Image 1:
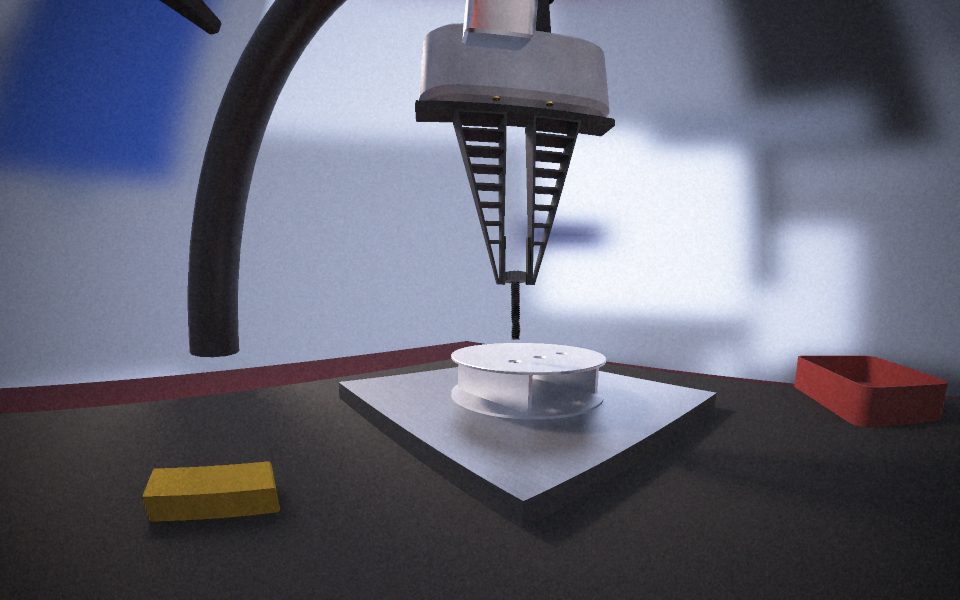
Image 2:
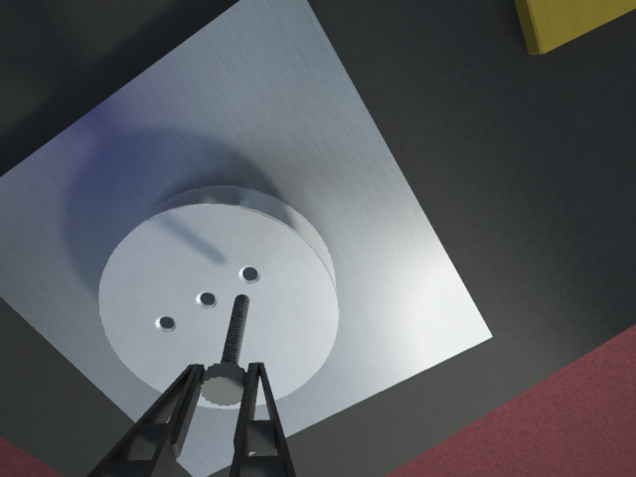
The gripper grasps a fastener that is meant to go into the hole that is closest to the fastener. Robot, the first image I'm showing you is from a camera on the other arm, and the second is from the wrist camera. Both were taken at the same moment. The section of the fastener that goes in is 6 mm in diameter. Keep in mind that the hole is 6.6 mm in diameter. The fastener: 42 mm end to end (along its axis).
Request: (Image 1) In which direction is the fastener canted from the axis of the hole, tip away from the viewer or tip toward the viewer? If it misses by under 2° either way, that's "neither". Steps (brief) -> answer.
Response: If it were straight, the fastener would be seen about 82° from end-on
It's seen about 92° from end-on
Its rear end leans 92 - 82 = 10° away from the viewer, so its tip points toward the viewer
So: Toward
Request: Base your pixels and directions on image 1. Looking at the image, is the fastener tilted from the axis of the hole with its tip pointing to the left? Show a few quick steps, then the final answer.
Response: Tip at (515, 339)
30 mm back along its center line: (515, 292)
If it were straight, that would be at (516, 291)
The difference has a component of 1.4 px to the left
At about 1.6 px/mm, that's 1.4 / 1.6 = 0.9 mm
Its rear end leans asin(0.9 / 30) = 2° that way, so its tip points to the right
So: No
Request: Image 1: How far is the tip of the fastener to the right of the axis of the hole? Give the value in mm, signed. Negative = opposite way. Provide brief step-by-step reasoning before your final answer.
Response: Tip at (515, 339), hole at (514, 361)
Gap along the axis ≈ 12.8 mm
Pushed straight in, it lands at (515, 359)
Its miss has a component of 1.0 px to the right
Scale that way ≈ 1.61 px/mm
Offset = 1.0 / 1.61 = 0.6 mm
So: 0.6
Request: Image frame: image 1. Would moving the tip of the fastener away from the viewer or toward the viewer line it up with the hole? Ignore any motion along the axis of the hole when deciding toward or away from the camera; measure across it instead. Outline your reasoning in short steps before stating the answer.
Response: Image 1: tip at (515, 339), hole at (514, 361)
Image 2: tip at (242, 299), hole at (249, 274)
Let g be the gap along the axis, d the offset away from image 1's camera, and s the offset to the right in image 1
s ≈ 0.6 mm
In image 1 it looks 13.4 mm out along the axis: 0.98 g + 0.2 d = 13.4
In image 2 it looks 10.0 mm out along the axis: 0.48 g + 0.87 d + 0.09 s = 10.0
Solving: g = 12.8 mm, d = 4.4 mm
So: Toward
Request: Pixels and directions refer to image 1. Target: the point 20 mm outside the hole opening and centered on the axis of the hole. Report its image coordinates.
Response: (515, 329)
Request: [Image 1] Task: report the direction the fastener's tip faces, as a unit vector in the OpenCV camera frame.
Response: [0.00, 0.99, -0.13]
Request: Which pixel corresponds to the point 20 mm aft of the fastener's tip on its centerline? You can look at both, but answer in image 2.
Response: (234, 337)
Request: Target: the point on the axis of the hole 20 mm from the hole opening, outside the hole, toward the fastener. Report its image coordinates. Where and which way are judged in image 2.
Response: (242, 299)
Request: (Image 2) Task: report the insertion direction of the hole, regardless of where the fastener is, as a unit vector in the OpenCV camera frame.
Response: [-0.02, -0.38, 0.93]
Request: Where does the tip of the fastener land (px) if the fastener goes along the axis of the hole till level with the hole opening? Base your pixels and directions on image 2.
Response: (246, 283)
